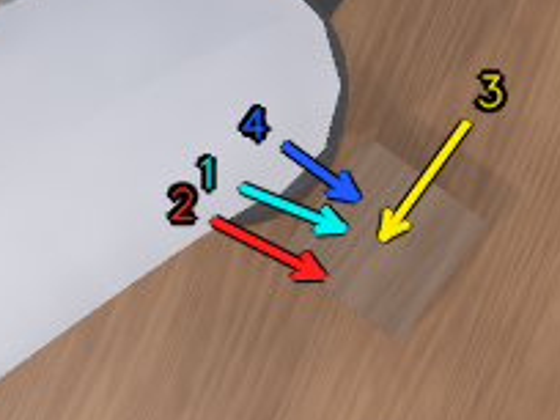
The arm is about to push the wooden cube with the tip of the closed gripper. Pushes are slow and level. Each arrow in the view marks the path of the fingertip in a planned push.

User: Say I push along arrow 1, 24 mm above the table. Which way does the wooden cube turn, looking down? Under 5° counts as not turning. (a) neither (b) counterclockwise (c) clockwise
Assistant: a
